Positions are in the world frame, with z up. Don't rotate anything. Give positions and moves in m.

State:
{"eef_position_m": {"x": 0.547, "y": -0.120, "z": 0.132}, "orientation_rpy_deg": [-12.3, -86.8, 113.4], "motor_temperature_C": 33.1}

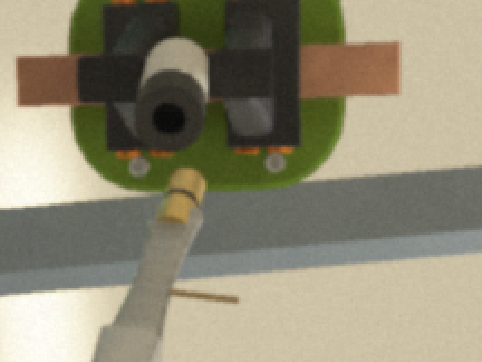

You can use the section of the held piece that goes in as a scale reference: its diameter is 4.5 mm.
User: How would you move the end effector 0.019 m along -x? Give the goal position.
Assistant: {"x": 0.528, "y": -0.120, "z": 0.132}
